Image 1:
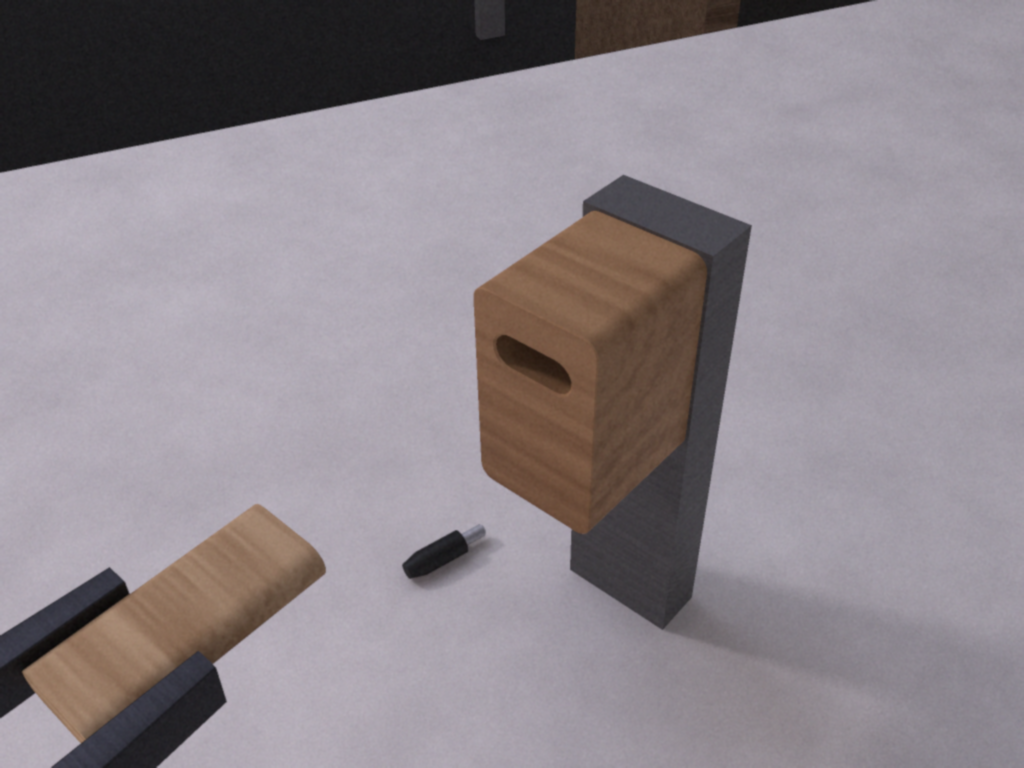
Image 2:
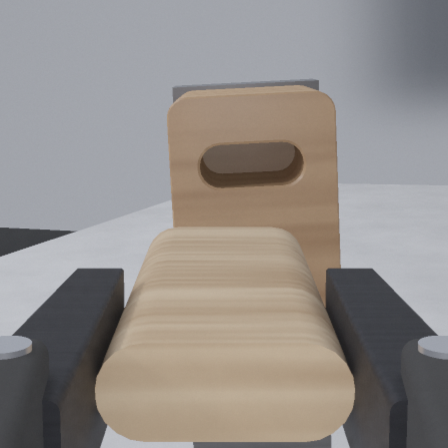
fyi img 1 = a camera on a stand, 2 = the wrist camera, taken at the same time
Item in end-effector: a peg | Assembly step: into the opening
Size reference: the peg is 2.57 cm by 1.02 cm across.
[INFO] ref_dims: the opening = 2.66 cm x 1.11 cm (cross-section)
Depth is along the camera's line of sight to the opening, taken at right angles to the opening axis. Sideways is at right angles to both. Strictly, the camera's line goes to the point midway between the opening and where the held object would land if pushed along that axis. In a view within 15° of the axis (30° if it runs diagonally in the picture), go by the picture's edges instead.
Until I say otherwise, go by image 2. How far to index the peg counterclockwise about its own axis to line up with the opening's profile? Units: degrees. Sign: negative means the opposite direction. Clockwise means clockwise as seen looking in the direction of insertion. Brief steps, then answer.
Across its tip, its midline runs from (148, 257) to (301, 257)
Matched to the opening, that would run from (148, 261) to (301, 253)
So it's rolled about 3° clockwise
So: 3

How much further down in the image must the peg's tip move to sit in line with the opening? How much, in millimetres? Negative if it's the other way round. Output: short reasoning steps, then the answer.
Tip at (224, 257), opening at (251, 165)
Gap along the axis ≈ 79.6 mm
Pushed straight in, it lands at (224, 188)
Its miss has a component of 22.6 px down in the image
Scale that way ≈ 3.89 px/mm
Offset = 22.6 / 3.89 = 5.8 mm
So: -5.8
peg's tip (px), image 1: (289, 538)
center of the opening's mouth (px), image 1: (531, 365)
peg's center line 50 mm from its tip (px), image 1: (101, 681)
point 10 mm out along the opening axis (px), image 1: (507, 384)
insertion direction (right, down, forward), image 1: [0.65, -0.50, 0.56]
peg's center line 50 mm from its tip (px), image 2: (224, 359)
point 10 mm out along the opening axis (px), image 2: (253, 170)
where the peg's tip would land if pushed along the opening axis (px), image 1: (511, 369)

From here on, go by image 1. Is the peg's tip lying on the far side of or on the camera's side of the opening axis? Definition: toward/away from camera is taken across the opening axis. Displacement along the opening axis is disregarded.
far side
